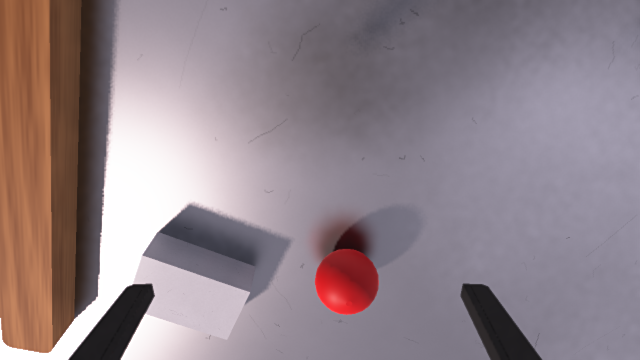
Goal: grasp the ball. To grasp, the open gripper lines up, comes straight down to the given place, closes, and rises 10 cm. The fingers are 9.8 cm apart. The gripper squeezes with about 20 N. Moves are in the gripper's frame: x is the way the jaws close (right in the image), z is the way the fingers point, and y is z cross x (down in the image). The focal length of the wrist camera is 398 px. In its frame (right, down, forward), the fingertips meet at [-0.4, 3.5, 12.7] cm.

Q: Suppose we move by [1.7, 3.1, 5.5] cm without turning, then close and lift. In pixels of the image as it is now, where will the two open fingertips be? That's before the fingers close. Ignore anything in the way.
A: [243, 262] and [448, 262]

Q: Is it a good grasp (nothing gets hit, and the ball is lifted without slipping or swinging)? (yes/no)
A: no

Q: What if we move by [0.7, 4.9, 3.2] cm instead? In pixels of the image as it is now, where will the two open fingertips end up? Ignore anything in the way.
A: [214, 328] and [435, 328]

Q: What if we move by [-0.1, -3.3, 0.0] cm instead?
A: [130, 195] and [476, 196]

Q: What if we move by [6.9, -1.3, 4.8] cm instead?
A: [358, 187] and [593, 188]

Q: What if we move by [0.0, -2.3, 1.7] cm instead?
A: [161, 200] and [454, 201]

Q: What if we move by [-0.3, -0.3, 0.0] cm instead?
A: [141, 281] and [451, 281]

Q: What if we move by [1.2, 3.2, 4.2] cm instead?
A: [227, 282] and [446, 282]
